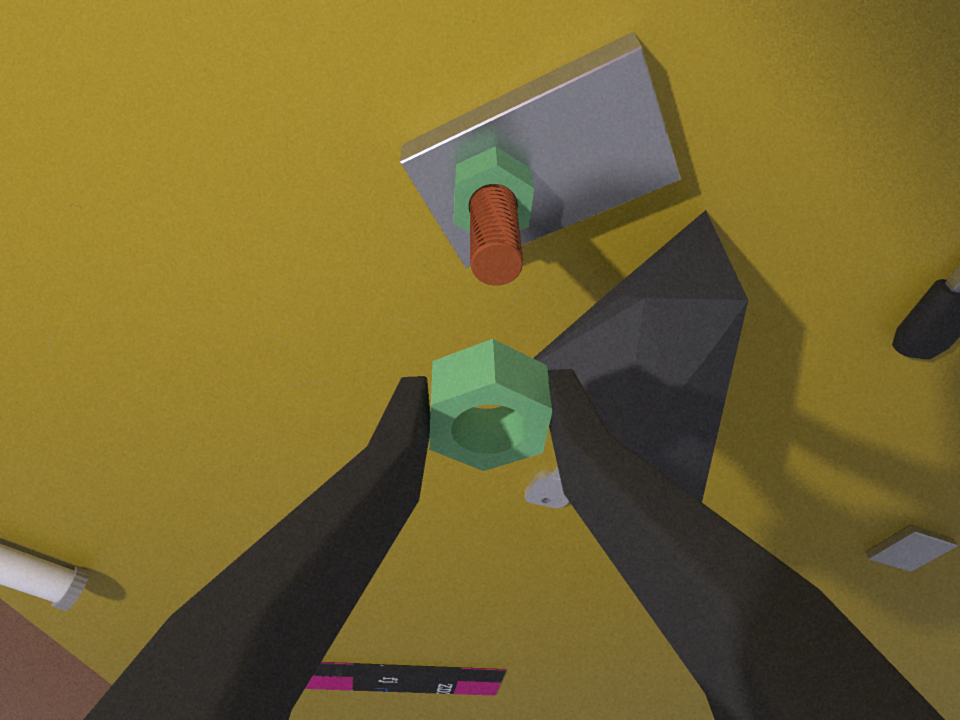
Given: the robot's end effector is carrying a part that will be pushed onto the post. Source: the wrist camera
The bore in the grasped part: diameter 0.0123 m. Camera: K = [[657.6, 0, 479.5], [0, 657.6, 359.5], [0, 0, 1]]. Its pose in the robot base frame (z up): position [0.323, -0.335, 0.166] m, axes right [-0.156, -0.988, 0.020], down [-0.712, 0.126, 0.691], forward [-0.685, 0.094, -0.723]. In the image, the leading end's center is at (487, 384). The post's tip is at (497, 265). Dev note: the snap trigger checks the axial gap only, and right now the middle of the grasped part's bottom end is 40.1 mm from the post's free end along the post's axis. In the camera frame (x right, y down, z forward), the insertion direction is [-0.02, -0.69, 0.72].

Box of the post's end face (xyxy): [471, 243, 522, 286]
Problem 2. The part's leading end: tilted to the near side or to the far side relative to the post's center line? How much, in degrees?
0°
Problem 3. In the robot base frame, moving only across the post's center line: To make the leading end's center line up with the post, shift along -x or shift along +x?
-x
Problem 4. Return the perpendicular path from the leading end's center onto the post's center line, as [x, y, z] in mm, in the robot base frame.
[-3.9, -2.7, 0.0]
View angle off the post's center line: 36°
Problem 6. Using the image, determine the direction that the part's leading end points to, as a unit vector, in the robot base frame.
[0.00, 0.00, -1.00]
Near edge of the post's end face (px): (496, 243)
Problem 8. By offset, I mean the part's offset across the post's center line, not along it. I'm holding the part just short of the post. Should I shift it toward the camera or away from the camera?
I should shift it away from the camera.
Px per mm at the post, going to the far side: 3.7
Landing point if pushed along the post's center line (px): (482, 252)
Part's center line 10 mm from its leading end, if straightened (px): (488, 429)
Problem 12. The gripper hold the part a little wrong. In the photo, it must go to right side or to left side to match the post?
Right side
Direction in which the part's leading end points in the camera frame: [-0.02, -0.69, 0.72]
